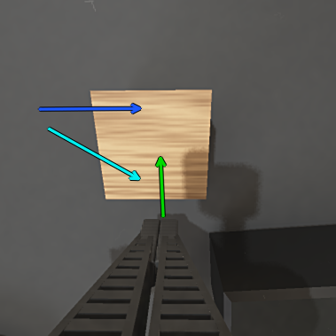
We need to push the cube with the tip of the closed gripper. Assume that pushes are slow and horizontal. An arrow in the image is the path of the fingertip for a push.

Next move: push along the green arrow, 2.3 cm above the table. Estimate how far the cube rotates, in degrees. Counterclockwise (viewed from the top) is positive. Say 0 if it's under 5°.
0
